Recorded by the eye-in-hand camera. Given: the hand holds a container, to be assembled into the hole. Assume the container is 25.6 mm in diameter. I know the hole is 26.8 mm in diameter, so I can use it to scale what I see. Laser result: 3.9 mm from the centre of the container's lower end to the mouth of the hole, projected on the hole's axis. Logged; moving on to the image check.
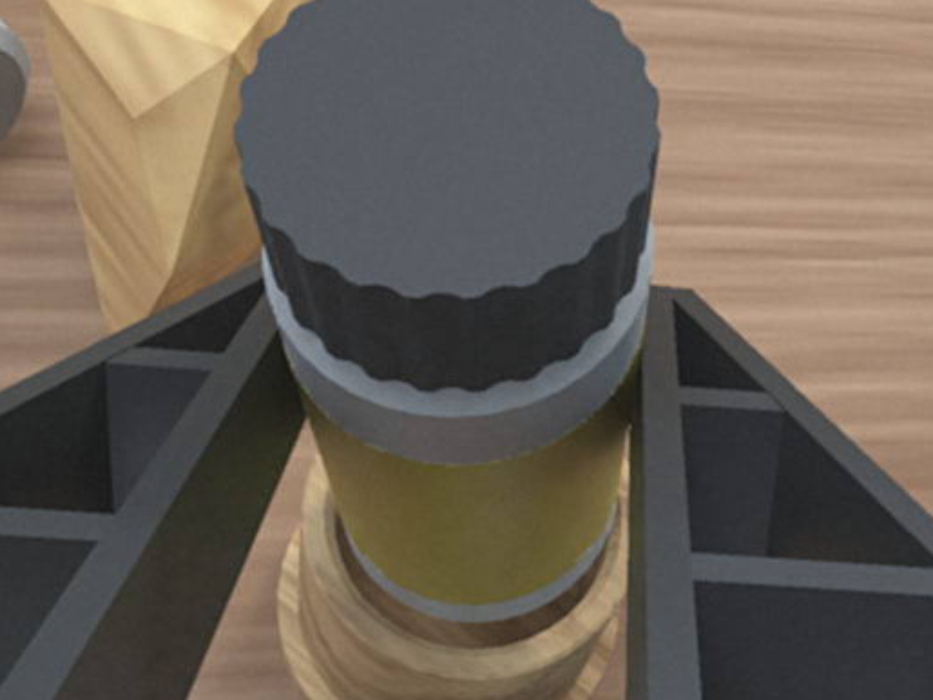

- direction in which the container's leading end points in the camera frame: [-0.08, 0.52, 0.85]
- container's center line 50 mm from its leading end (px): [459, 212]
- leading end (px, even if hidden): [481, 492]
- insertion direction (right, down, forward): [-0.22, 0.58, 0.78]
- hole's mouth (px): [476, 509]
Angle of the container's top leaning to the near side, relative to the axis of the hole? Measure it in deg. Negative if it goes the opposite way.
6
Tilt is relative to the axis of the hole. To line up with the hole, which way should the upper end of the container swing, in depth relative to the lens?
Away from the lens
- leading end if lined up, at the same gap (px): [481, 491]
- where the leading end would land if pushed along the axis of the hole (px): [476, 510]
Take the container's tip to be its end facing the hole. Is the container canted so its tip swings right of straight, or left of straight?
Right
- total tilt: 10°
